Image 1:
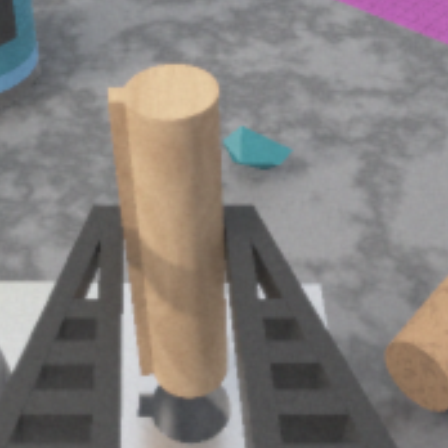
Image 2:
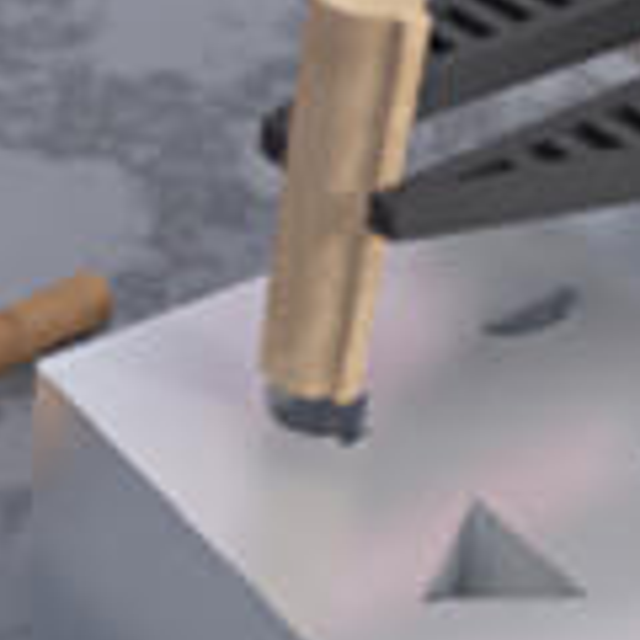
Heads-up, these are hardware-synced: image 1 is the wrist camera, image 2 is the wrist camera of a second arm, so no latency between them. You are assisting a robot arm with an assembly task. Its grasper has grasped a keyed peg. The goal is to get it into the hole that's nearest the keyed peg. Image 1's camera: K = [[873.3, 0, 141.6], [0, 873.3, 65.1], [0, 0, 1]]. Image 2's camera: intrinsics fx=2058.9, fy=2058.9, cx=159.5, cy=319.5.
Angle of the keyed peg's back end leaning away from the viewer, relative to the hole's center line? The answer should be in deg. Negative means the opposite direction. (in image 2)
-2
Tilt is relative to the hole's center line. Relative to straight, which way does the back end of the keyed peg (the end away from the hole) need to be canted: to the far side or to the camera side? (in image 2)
Far side
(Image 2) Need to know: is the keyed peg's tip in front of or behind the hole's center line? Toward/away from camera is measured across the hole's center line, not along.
In front
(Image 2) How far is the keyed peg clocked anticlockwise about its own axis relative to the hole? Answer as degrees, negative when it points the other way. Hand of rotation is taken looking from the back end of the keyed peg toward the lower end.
3
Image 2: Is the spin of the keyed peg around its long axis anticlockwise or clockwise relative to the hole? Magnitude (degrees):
3° anticlockwise
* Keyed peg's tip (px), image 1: (190, 364)
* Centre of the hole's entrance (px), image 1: (190, 405)
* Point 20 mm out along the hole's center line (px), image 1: (190, 317)
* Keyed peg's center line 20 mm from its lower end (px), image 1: (183, 270)
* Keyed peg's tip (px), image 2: (306, 362)
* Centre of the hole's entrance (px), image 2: (315, 401)
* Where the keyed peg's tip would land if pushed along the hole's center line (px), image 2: (300, 407)
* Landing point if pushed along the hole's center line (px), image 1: (190, 392)
